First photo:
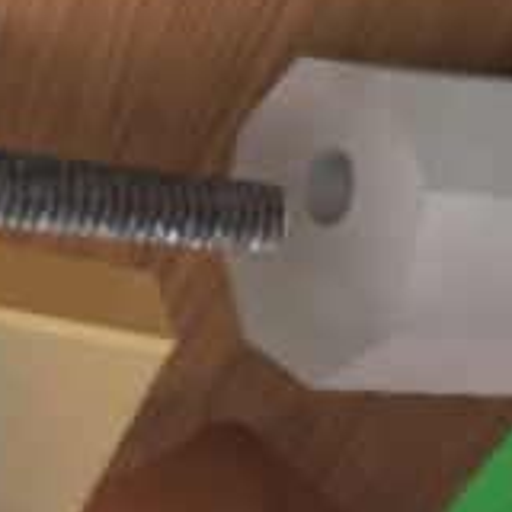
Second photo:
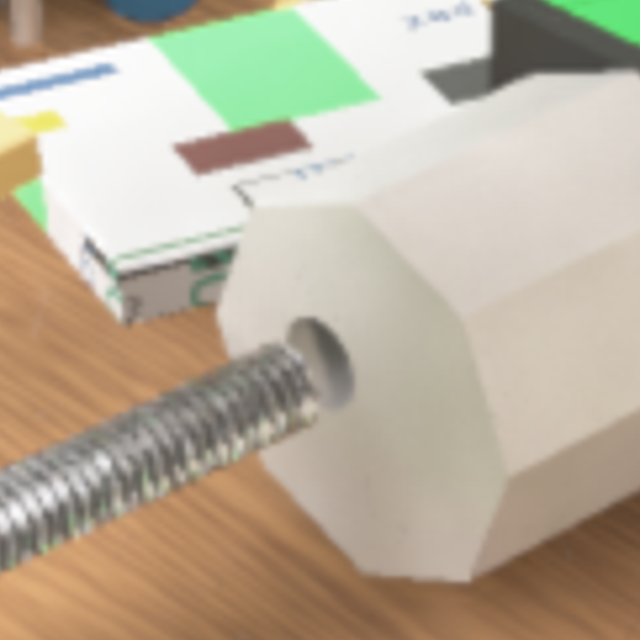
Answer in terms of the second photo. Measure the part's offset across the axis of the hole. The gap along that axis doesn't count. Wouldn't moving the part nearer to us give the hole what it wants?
No
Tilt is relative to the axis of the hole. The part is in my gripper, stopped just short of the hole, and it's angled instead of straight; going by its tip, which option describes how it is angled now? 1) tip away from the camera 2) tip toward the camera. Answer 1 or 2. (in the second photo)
2
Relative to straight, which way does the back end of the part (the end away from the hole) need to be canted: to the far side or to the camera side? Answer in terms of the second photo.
Camera side
